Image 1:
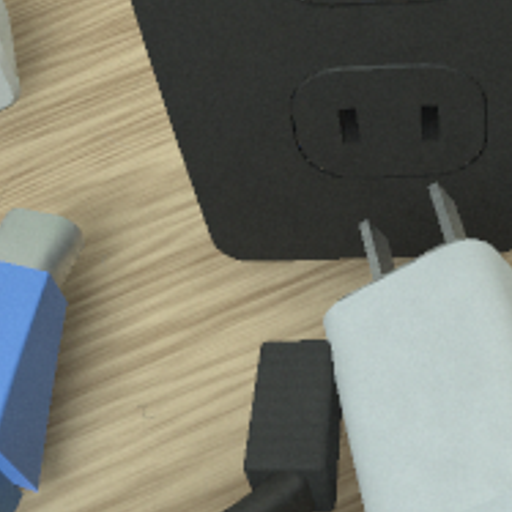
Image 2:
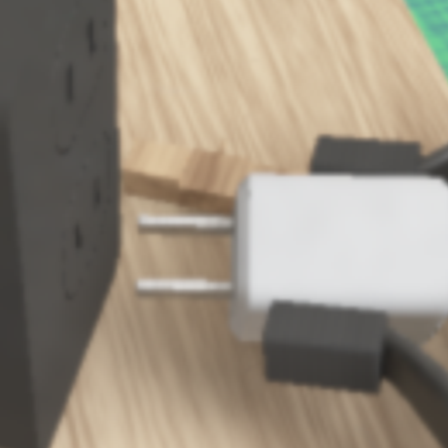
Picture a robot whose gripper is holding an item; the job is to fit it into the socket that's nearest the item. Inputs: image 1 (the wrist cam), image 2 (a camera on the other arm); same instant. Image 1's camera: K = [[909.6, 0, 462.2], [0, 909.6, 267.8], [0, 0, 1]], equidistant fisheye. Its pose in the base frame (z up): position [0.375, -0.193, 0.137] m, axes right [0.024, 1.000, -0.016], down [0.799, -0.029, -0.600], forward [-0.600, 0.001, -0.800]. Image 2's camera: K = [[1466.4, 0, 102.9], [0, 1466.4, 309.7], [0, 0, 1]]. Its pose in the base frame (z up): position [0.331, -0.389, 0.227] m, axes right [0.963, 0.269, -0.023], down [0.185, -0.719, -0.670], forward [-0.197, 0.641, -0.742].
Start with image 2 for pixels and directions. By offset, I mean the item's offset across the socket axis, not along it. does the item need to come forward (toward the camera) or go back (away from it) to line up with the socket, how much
forward, 9.2 mm
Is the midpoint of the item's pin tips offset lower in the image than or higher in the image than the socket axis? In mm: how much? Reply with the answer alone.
Lower, 5.9 mm
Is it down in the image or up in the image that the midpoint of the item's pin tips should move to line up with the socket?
Up
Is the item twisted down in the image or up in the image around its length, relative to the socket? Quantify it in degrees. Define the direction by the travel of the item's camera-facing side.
Down, 25°
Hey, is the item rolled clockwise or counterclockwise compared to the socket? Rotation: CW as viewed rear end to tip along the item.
Counterclockwise
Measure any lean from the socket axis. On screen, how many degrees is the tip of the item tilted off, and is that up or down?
9°, down
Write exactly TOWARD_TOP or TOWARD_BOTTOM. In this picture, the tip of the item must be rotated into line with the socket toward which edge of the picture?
TOWARD_TOP
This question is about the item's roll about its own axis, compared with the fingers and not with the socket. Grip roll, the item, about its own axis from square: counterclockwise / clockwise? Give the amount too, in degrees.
Counterclockwise, 25°
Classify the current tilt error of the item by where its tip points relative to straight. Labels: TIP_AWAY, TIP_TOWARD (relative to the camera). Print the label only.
TIP_TOWARD
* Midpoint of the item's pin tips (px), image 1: [406, 211]
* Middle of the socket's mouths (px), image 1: [389, 125]
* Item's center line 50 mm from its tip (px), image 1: [491, 498]
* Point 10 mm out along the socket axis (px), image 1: [387, 171]
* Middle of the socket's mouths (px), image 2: [87, 215]
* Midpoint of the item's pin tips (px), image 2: [136, 256]
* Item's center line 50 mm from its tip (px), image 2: [401, 263]
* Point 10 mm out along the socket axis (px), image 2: [139, 225]
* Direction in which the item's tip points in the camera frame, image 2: [-1.00, -0.03, 0.03]
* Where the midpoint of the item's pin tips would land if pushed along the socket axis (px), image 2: [92, 248]
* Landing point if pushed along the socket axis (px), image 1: [407, 171]
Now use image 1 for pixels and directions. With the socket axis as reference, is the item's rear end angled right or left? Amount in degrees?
Right, 13°
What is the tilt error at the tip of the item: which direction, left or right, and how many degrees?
Left, 13°
